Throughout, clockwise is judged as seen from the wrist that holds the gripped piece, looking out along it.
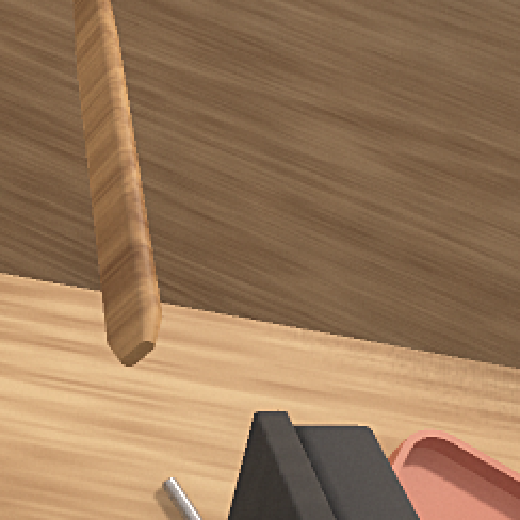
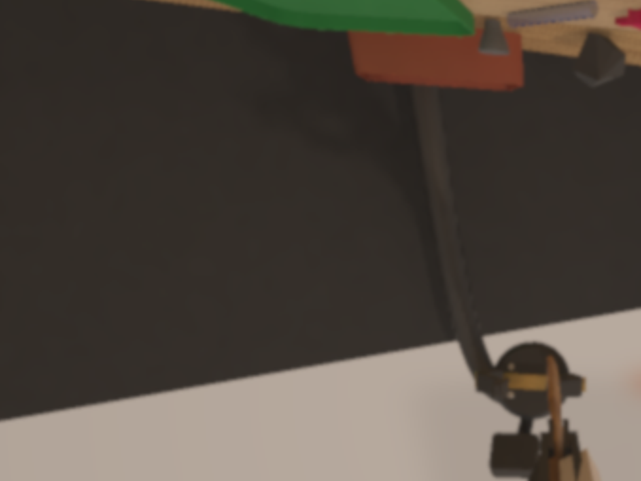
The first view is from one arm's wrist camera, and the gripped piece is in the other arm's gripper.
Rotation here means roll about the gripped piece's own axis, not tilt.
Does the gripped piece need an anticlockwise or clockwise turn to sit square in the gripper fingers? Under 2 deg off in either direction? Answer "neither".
Clockwise
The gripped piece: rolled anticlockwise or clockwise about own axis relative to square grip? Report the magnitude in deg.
Anticlockwise, 26 deg
